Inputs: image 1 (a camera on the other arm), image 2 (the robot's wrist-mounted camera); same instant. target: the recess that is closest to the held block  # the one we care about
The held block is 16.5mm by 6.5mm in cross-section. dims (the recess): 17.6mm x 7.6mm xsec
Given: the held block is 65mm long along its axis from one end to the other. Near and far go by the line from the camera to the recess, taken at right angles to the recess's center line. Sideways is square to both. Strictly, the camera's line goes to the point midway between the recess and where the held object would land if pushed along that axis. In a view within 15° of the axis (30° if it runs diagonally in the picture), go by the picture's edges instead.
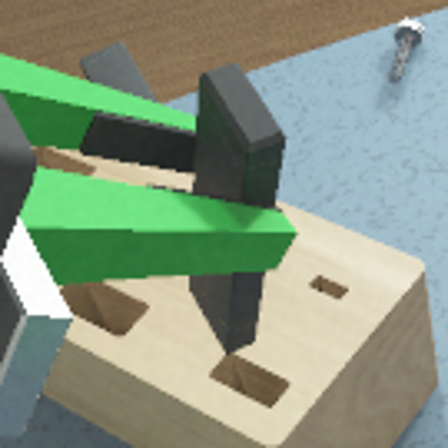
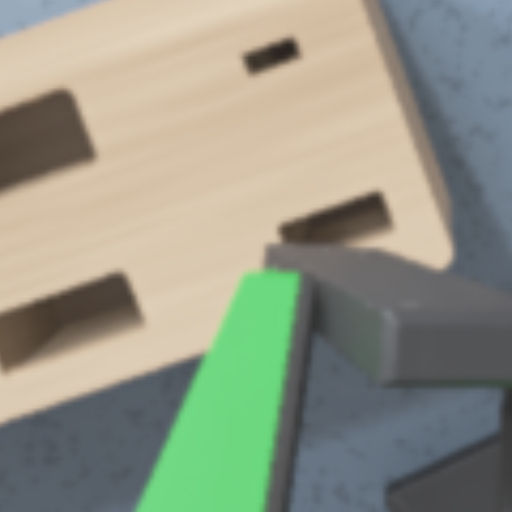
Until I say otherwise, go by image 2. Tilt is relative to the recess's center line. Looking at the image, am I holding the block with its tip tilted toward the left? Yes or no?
Yes
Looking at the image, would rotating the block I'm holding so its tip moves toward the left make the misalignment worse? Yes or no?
Yes
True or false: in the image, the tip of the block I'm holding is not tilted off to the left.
False
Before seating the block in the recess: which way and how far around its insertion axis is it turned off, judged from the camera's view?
clockwise 25°
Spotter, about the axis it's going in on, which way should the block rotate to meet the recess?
Counterclockwise
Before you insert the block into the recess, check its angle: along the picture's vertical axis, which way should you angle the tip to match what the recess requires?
Up
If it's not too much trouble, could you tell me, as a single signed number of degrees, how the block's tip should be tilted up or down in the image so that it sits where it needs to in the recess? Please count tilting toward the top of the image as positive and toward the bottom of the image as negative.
+7°
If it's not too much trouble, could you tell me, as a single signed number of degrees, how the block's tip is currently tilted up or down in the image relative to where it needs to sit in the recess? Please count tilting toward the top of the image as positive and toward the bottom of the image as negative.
-7°
